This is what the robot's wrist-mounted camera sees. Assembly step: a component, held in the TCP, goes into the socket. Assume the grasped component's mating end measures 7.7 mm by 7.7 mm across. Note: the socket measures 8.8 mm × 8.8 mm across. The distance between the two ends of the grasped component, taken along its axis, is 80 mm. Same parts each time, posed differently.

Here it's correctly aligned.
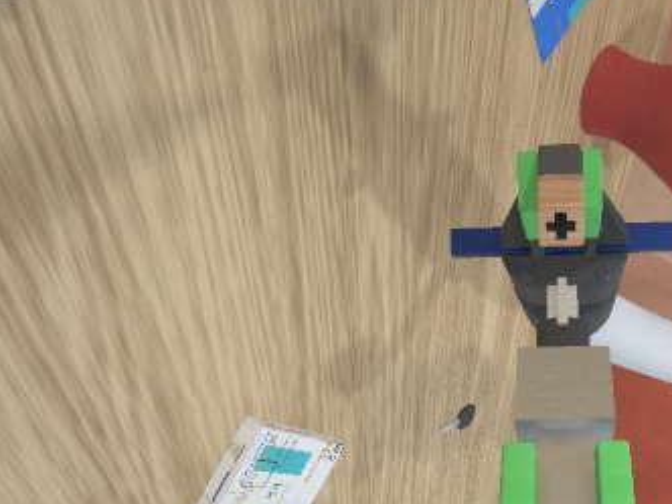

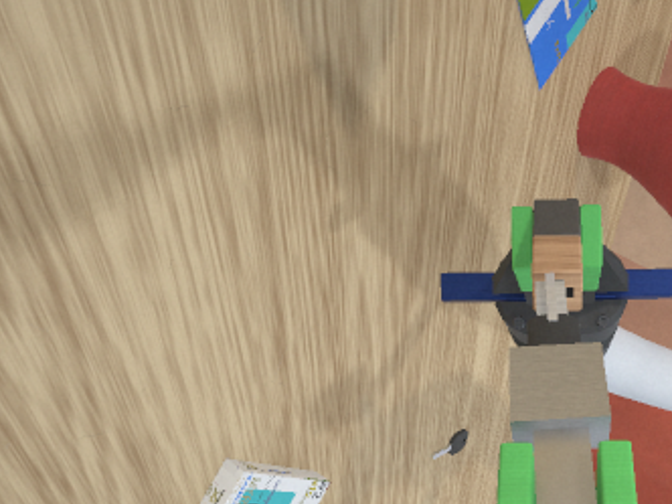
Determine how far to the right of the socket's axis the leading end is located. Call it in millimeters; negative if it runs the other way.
-2
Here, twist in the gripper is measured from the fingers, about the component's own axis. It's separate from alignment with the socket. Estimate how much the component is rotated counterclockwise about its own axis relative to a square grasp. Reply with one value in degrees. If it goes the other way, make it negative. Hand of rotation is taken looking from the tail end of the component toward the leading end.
0.0
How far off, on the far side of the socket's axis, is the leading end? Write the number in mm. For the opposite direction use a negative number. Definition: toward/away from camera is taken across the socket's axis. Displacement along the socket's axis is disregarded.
-5
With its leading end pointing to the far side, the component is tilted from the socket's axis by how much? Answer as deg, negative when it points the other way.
-1.6
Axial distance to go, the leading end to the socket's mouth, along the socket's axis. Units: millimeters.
2 mm

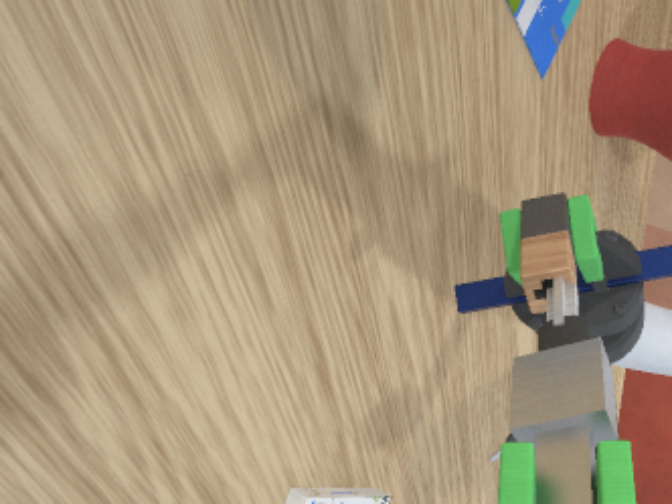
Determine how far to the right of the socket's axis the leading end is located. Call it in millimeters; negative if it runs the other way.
3
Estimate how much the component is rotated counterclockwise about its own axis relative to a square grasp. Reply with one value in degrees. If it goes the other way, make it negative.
16.6
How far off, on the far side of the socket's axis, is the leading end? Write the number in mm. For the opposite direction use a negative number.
-2
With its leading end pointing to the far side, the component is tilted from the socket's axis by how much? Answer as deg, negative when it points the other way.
1.2
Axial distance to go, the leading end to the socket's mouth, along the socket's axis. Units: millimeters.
1 mm

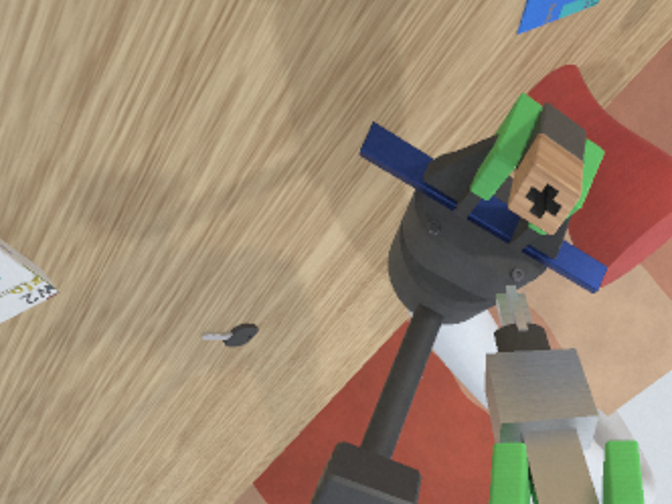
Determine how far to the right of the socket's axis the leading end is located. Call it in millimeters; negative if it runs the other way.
-4
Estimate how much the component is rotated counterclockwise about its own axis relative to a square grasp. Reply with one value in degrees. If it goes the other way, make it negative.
-8.7
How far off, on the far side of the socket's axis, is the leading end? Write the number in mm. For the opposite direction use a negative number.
24
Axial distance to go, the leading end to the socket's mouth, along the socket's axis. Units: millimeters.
8 mm

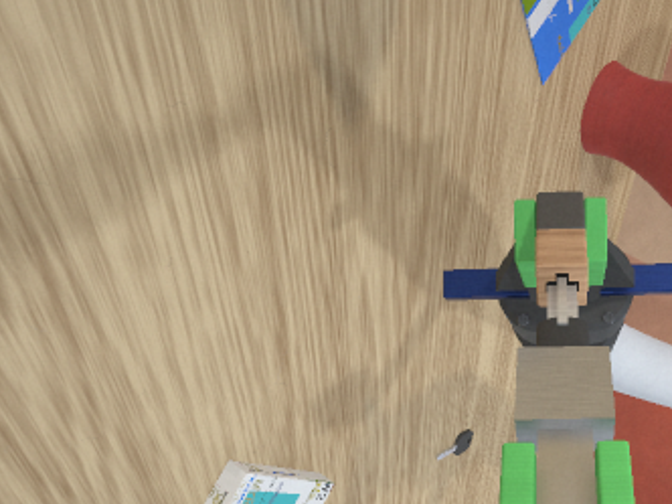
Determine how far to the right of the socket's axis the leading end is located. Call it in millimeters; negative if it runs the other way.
0
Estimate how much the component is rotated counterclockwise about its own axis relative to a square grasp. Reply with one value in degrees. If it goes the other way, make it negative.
0.0
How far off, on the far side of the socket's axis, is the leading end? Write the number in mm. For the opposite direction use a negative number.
0
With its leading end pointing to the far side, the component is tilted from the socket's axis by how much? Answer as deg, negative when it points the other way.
0.0
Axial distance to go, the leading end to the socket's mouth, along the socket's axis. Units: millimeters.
0 mm

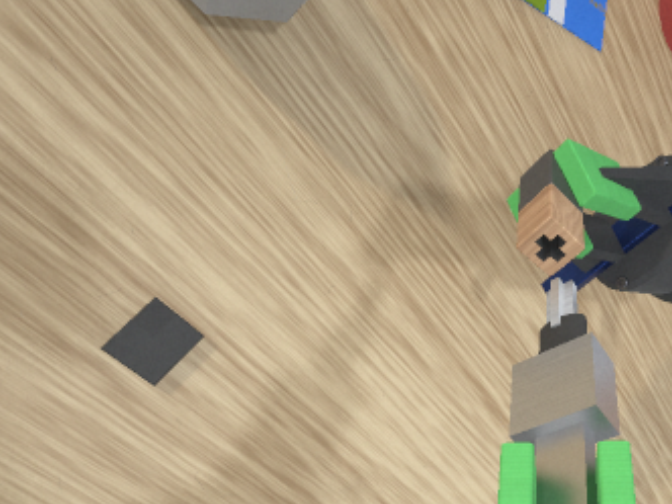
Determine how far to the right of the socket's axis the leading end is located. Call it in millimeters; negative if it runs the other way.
3
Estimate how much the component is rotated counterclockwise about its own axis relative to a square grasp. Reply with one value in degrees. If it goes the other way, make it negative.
28.4
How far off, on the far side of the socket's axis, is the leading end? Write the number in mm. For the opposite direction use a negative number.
5
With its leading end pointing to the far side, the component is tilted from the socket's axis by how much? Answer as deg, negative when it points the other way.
0.0
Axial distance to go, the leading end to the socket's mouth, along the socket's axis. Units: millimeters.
10 mm

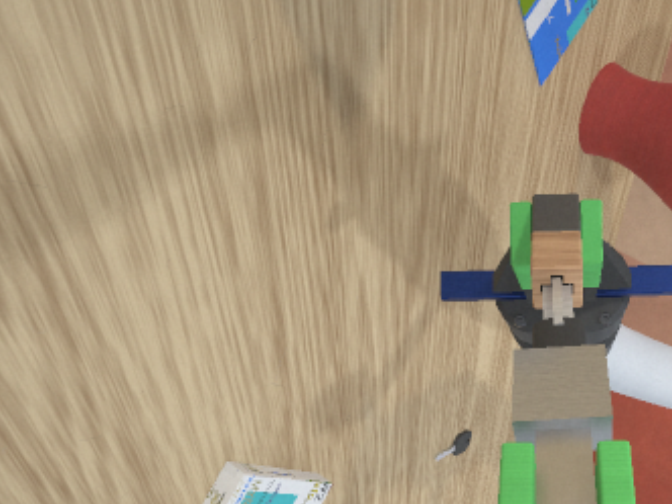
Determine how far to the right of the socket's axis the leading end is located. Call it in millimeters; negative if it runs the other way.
0
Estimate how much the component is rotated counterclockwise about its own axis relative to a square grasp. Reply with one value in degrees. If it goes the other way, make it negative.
1.8
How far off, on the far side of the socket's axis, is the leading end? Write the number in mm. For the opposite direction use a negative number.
0
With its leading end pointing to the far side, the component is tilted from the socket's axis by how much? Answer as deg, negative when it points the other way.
0.1
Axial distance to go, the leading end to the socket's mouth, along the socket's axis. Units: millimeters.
0 mm

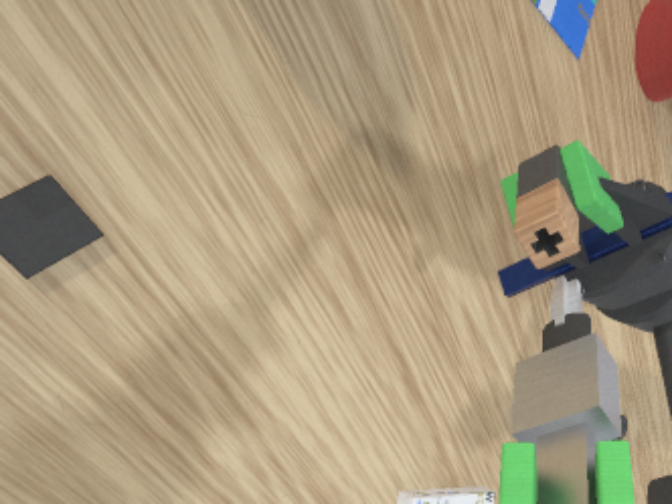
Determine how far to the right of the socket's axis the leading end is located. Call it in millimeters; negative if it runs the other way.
5
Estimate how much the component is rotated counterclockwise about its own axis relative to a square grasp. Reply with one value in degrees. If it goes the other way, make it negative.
27.0
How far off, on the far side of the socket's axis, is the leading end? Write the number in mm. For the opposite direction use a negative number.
5
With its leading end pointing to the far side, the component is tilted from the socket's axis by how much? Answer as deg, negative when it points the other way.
-0.3
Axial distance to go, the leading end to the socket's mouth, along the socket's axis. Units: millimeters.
12 mm
